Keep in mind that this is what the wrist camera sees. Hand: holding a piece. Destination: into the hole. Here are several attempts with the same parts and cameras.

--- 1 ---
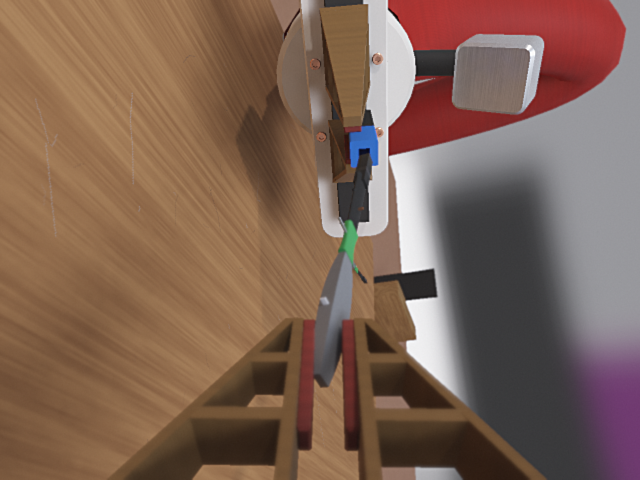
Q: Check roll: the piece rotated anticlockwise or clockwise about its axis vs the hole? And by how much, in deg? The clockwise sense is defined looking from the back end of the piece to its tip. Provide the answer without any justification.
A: anticlockwise, 17.9°

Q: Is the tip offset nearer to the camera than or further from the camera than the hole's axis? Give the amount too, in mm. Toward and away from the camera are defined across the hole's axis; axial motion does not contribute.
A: nearer, 3.2 mm

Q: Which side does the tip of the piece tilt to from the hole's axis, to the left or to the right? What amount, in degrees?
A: right, 10.2°
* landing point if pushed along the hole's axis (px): [363, 145]

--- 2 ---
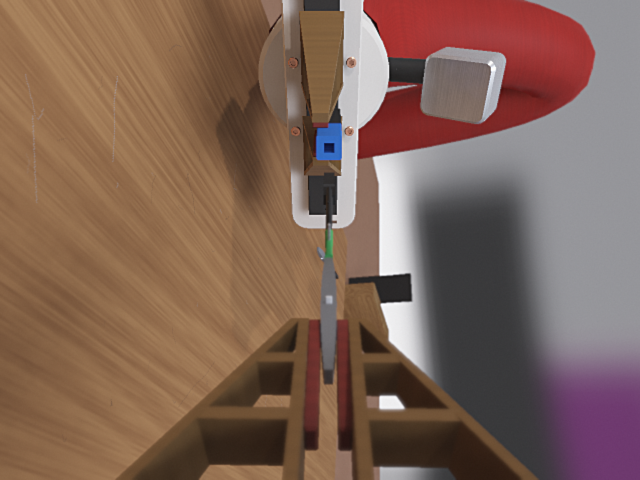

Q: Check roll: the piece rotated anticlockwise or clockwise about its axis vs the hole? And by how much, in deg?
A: 0.0°

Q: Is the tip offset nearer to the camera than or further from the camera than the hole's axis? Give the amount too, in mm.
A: 0.0 mm

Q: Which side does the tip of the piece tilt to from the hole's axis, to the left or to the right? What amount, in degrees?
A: 0.0°
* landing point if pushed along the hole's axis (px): [329, 148]

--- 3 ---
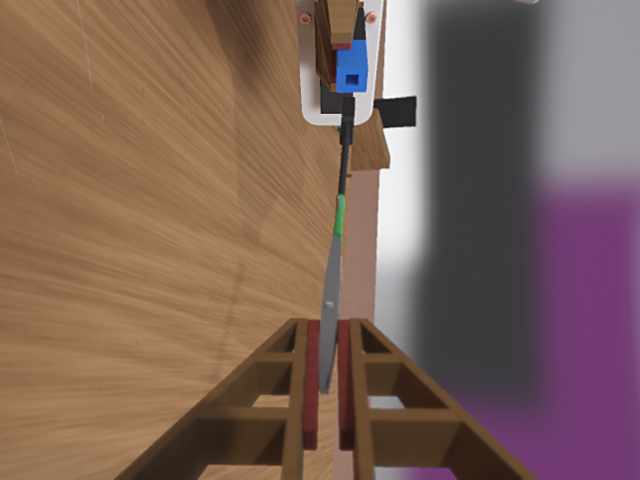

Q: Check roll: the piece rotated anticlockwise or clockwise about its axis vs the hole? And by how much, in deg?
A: anticlockwise, 2.4°

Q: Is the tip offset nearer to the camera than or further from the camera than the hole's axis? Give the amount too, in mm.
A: nearer, 3.2 mm

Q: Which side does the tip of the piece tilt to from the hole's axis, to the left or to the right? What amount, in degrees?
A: right, 4.6°
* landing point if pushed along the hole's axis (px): [348, 71]

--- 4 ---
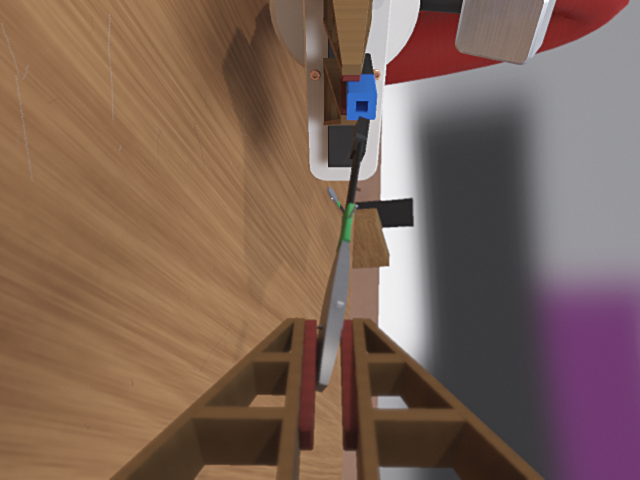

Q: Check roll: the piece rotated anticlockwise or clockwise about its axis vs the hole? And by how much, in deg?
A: clockwise, 16.9°

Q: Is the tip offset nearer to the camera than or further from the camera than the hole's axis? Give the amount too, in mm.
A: nearer, 2.7 mm

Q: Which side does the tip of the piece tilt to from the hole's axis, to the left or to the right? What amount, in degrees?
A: right, 9.0°
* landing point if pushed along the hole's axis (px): [360, 99]
